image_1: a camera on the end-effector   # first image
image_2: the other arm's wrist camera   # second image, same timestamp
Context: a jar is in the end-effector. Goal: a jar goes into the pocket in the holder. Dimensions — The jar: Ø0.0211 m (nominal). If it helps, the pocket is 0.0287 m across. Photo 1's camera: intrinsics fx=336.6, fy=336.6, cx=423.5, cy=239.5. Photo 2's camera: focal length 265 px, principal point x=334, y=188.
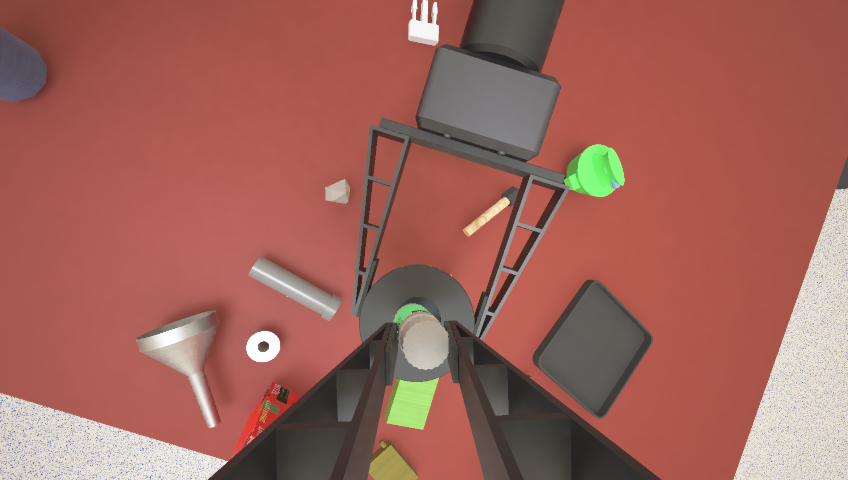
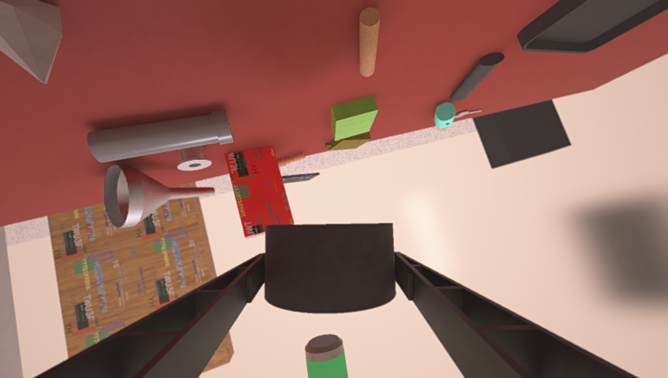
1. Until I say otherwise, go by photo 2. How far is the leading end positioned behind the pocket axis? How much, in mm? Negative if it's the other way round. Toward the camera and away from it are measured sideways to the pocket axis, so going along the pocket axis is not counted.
-1.7

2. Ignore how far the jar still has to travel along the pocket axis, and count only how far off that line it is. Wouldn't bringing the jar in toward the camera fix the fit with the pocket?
No

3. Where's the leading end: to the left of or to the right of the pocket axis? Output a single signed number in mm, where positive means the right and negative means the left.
-4.3

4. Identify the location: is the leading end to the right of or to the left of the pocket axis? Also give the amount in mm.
4.3 mm left

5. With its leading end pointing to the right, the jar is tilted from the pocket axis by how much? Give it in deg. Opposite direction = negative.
-8

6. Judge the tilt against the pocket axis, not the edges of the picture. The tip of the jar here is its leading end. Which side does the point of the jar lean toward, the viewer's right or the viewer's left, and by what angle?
The viewer's left, 8°

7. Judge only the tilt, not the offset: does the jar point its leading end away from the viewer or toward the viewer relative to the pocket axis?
away

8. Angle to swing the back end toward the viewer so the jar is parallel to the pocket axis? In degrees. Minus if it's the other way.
-2
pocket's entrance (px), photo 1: x=418, y=319
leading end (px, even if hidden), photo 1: x=411, y=321
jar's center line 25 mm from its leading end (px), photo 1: x=417, y=331
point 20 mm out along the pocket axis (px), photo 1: x=418, y=325
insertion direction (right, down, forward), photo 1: [-0.02, 0.06, 1.00]
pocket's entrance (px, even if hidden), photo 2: x=330, y=293
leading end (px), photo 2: x=323, y=340
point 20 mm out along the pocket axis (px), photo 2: x=331, y=331
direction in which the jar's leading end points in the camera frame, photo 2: [-0.15, -0.98, 0.16]
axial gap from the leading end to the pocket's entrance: 24.1 mm
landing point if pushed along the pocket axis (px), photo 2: x=322, y=294
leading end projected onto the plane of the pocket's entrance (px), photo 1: x=412, y=314
